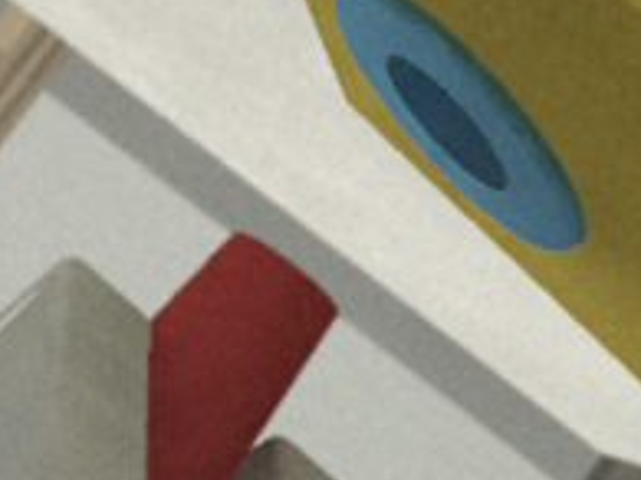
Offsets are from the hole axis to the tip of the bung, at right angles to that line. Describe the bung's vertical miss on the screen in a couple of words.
Too far down
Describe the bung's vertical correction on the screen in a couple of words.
Move it up
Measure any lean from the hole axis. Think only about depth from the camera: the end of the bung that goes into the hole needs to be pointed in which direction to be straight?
Toward the camera
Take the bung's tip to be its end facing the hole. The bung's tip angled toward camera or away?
away
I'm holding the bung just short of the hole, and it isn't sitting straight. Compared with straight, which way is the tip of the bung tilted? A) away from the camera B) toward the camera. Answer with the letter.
A
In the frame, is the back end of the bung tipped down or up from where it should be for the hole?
down
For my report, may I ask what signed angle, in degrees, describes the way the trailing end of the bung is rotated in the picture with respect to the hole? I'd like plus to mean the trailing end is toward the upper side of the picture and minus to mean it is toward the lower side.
-11°
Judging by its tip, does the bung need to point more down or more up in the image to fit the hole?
down
